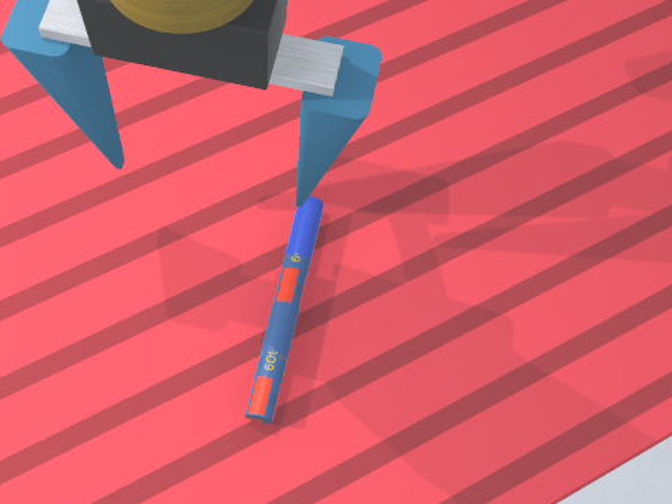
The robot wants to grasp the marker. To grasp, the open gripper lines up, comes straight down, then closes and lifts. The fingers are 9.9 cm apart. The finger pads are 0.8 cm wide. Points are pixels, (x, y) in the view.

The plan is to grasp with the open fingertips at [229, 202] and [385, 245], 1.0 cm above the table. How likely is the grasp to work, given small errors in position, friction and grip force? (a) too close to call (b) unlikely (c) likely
a
